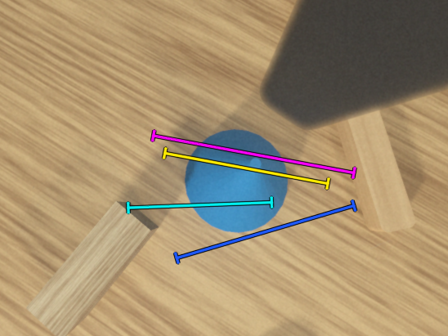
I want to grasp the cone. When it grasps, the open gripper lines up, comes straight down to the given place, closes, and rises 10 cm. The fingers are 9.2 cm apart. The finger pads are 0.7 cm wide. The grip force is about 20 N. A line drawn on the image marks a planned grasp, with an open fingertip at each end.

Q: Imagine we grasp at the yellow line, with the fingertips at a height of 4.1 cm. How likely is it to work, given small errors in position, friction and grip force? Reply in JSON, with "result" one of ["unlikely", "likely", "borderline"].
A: {"result": "likely"}
